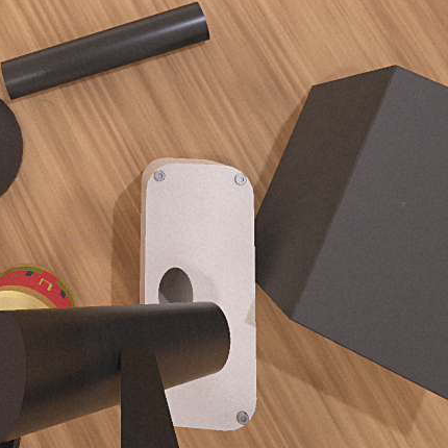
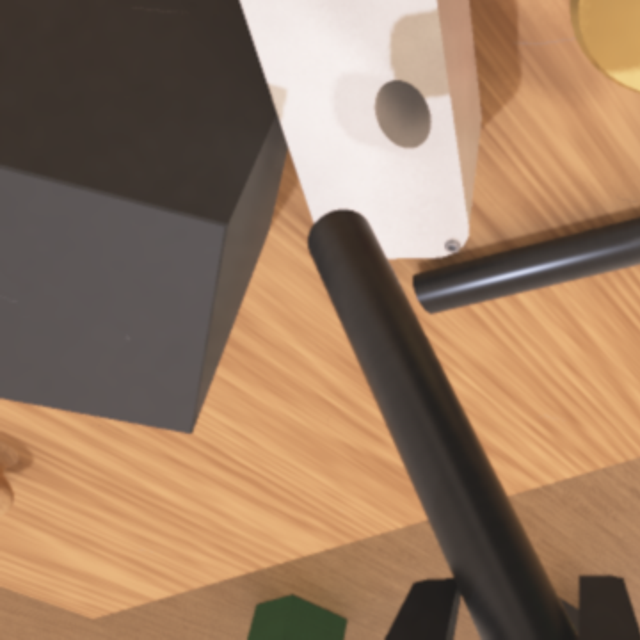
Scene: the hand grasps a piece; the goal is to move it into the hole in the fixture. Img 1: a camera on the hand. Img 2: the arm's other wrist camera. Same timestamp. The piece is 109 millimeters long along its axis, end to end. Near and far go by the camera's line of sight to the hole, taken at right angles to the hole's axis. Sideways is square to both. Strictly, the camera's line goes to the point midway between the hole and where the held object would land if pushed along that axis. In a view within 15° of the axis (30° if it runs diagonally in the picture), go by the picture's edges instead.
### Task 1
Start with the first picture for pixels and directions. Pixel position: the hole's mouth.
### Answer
[175, 294]
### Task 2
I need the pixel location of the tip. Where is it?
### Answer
[209, 336]
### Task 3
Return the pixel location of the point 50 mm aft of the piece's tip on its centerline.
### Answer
[141, 348]
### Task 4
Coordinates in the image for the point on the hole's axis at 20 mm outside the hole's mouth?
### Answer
[180, 310]
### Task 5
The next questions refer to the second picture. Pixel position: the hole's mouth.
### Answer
[403, 115]
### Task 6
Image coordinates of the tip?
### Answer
[340, 240]
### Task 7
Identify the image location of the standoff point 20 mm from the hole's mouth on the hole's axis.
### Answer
[391, 166]
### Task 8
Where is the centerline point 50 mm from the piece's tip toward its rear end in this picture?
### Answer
[436, 442]
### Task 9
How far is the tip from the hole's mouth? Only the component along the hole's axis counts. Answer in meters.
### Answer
0.0449 m
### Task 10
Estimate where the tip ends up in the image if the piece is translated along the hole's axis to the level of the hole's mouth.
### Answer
[376, 114]
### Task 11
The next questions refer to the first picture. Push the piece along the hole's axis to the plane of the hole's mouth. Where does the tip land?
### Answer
[192, 297]
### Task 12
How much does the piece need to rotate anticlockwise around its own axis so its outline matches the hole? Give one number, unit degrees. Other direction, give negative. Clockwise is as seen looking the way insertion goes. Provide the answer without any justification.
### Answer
-1.1
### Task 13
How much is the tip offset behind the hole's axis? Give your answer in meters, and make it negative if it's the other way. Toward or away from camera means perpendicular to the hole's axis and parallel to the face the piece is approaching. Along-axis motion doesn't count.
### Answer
0.0032
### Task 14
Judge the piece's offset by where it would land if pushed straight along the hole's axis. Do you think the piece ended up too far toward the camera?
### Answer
No
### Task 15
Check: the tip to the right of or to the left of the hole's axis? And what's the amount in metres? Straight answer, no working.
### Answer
Right, 0.0061 m
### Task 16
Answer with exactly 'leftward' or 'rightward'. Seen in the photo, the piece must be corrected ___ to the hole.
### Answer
leftward
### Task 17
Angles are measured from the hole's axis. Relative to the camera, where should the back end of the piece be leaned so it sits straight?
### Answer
Away from the camera
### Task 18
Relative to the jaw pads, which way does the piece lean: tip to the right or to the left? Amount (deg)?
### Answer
Right, 28.6°
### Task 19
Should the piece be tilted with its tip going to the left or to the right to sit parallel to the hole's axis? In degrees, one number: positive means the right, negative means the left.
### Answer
-21.6
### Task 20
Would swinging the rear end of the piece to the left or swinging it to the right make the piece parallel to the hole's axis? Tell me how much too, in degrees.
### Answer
Right, 21.6°
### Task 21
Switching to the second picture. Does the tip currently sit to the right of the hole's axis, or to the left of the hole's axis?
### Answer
Left
